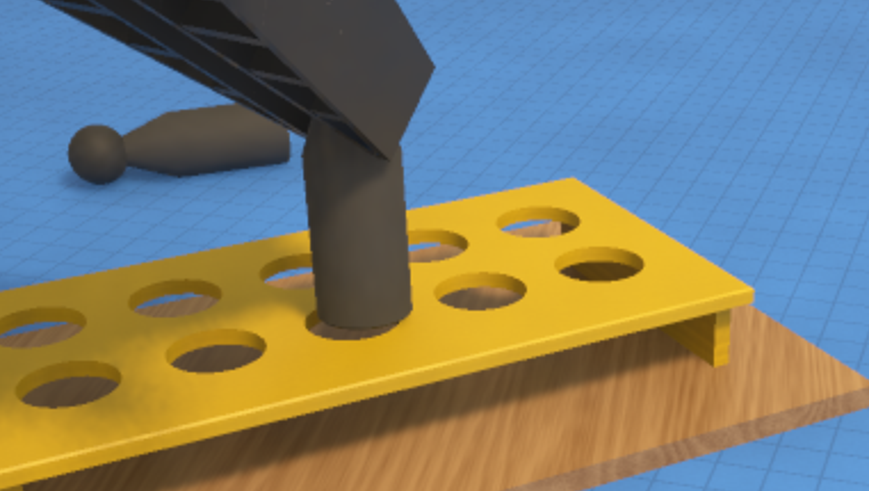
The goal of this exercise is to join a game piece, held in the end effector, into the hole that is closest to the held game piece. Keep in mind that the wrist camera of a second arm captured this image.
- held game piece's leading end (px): (365, 313)
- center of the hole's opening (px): (352, 319)
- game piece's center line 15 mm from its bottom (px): (357, 223)
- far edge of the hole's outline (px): (351, 299)
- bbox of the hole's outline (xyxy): [304, 299, 401, 340]
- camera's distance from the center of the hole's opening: 24.6 cm
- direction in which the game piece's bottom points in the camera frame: [0.03, 0.89, 0.45]
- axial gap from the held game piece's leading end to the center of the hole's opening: 0.6 mm
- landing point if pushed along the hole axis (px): (365, 316)
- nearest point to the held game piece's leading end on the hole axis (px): (352, 316)

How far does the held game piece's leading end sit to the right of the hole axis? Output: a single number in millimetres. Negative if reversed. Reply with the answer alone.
2.0

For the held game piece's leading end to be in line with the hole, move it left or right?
left

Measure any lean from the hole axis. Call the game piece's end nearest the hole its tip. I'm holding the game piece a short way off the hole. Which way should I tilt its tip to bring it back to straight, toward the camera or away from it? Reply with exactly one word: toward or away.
away
